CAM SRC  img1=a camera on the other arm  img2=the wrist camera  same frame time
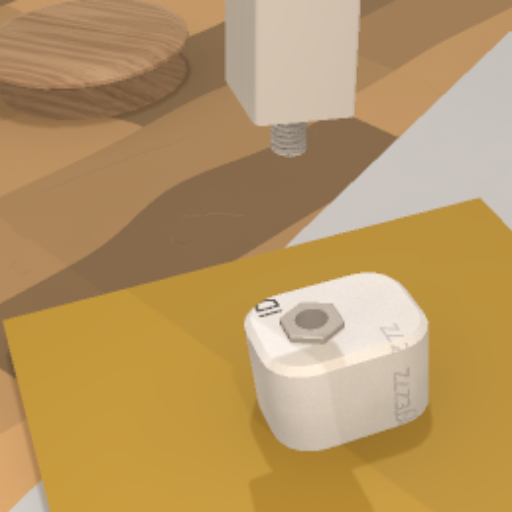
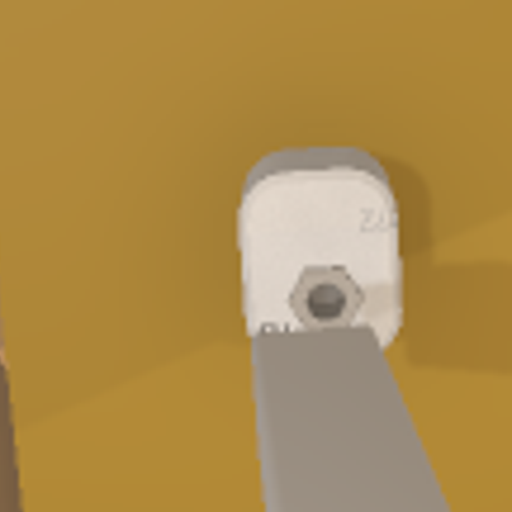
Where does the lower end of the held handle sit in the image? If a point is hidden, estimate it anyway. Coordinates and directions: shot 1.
(288, 148)
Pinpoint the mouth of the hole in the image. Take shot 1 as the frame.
(311, 319)
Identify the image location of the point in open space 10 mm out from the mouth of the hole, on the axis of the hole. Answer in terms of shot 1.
(307, 285)
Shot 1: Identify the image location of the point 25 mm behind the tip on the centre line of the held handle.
(290, 31)
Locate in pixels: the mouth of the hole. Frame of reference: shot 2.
(326, 301)
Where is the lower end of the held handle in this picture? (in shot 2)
(312, 374)
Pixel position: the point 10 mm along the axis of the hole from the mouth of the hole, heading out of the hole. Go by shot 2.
(327, 316)
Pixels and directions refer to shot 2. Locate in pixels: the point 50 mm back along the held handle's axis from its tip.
(332, 453)
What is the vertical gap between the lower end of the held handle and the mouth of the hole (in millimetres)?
44.0 mm
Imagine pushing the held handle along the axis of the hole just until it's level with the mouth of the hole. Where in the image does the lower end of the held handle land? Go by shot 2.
(310, 302)
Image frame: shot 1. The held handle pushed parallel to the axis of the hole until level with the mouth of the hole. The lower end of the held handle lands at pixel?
(307, 311)
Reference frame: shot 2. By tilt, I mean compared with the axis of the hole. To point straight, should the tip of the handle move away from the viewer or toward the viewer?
toward
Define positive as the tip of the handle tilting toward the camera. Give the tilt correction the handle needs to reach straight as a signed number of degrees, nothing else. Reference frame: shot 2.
7
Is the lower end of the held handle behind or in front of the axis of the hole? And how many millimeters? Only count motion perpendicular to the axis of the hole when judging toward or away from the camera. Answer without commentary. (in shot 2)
In front, 0.2 mm
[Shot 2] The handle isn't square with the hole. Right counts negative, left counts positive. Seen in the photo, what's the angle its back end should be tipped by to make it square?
3°
